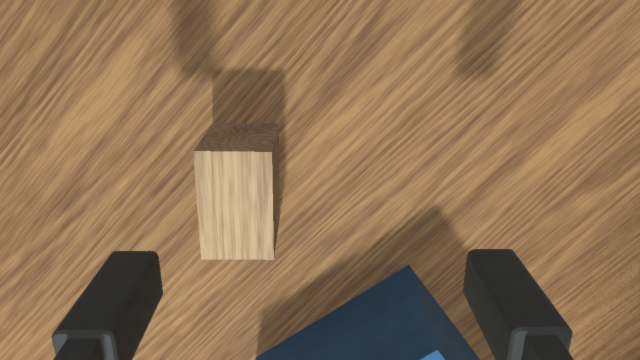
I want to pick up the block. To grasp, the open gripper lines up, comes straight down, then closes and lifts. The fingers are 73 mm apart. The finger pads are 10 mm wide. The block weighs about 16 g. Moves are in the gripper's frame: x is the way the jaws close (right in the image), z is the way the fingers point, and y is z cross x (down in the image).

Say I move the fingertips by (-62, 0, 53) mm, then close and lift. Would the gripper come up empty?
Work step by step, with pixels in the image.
Open fingertips: (18, 190) and (238, 189)
Their height above the table: 17 mm
Way in: a finger hits the block at (237, 225).
Answer: Yes.

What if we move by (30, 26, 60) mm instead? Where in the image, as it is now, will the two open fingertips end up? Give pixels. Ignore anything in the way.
(295, 250) and (494, 249)
